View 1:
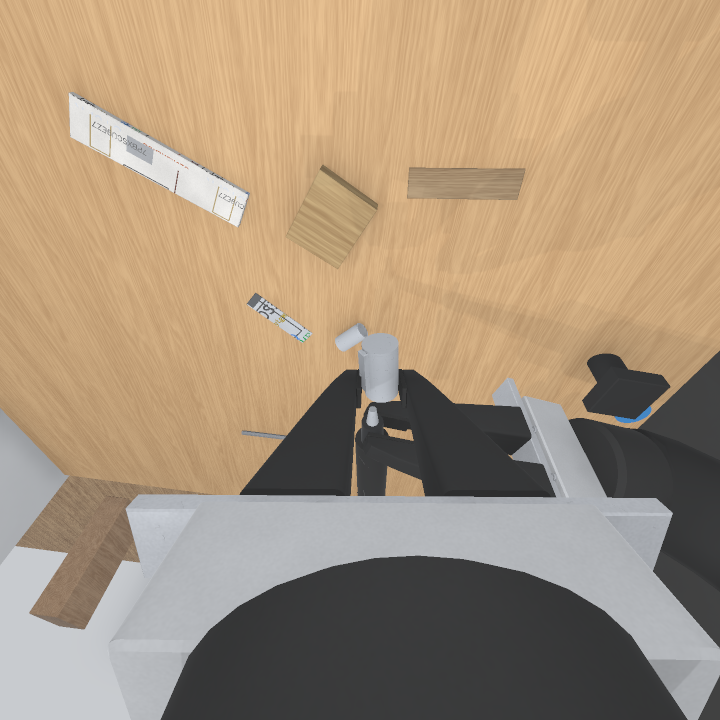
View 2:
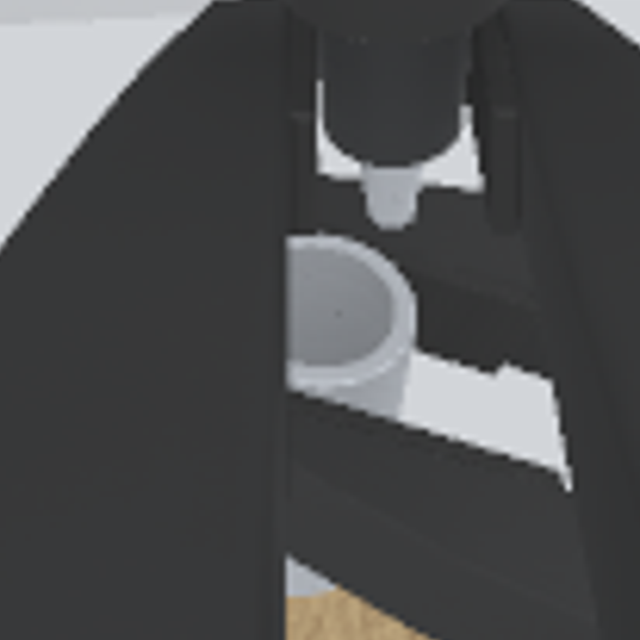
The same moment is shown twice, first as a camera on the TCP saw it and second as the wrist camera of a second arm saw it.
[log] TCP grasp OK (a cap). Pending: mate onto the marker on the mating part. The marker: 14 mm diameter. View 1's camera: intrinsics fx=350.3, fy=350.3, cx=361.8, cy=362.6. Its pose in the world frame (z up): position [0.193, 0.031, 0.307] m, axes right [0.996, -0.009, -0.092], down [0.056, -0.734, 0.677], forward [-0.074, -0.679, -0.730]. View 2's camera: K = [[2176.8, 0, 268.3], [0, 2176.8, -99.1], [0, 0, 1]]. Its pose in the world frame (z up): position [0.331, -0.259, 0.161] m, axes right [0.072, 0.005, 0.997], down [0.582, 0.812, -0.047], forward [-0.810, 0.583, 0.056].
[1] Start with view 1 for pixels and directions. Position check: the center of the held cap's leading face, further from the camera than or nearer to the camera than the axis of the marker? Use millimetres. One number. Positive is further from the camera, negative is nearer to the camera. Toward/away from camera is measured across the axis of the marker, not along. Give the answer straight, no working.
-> 7.1

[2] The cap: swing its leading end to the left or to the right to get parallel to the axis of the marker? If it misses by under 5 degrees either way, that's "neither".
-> neither

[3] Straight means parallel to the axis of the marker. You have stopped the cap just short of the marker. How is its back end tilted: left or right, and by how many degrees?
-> Left, 3.0°
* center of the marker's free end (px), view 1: [372, 409]
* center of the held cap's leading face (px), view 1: [381, 391]
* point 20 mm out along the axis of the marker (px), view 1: [373, 384]
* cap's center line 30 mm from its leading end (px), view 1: [380, 347]
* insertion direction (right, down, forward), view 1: [0.01, 0.72, 0.70]
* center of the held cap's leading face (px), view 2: [318, 305]
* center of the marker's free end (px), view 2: [391, 211]
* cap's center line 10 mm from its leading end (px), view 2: [308, 375]
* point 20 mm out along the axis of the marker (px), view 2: [390, 360]
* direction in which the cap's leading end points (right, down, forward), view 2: [0.07, -0.78, -0.62]
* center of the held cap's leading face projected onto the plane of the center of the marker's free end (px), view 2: [316, 250]
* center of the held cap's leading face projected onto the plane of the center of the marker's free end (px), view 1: [381, 399]

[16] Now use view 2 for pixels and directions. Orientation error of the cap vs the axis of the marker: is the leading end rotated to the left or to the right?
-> right

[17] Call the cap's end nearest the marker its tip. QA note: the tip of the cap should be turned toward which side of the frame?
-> Left
